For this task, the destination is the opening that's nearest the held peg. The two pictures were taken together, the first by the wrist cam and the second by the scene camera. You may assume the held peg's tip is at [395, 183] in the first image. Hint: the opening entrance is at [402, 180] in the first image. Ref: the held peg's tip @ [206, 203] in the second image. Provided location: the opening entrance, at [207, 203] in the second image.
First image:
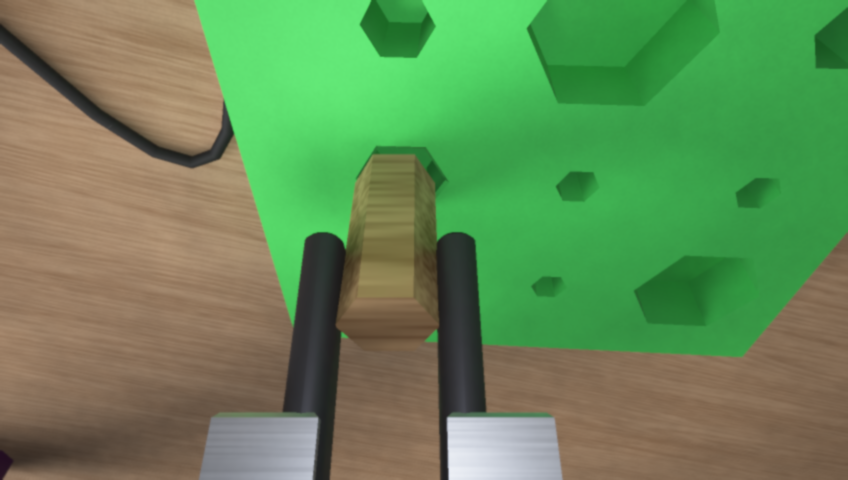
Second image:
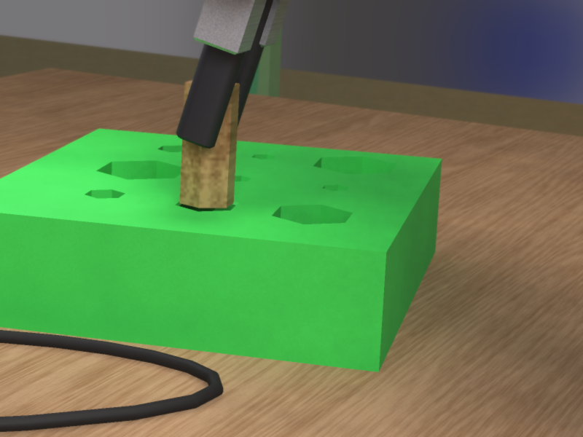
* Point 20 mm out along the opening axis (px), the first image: [395, 233]
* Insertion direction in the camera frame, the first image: [0.06, -0.70, 0.71]
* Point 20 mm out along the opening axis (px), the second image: [208, 152]
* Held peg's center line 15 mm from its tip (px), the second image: [208, 163]
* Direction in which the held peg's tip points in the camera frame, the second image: [-0.06, 0.98, 0.20]
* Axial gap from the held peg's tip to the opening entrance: 0.8 mm
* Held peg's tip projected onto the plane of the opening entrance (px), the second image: [206, 205]
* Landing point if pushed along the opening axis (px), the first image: [395, 181]

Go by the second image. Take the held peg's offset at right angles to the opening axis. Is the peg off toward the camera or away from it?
toward

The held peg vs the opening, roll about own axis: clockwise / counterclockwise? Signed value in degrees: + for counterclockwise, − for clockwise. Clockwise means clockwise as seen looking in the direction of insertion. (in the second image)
0

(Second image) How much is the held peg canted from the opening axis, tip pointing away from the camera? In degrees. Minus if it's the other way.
-3

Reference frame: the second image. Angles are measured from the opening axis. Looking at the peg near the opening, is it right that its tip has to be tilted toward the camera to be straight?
No

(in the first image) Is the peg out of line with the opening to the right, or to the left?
left

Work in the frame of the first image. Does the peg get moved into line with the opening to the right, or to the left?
right
